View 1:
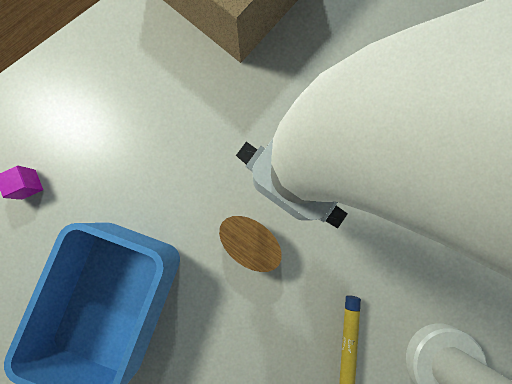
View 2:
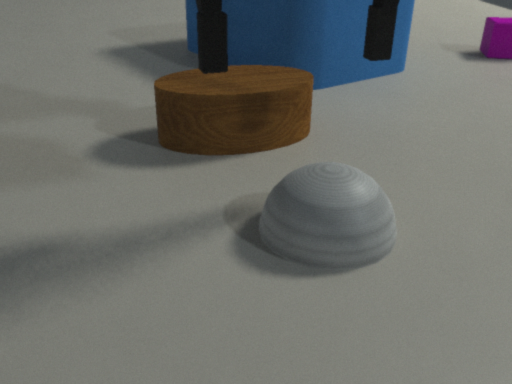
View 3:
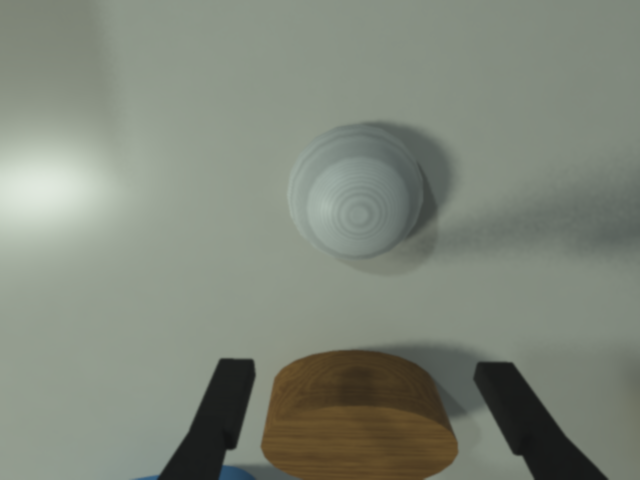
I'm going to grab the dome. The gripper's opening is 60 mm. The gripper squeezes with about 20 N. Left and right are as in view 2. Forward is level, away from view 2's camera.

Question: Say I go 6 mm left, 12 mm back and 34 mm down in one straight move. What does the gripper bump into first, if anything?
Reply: Nothing
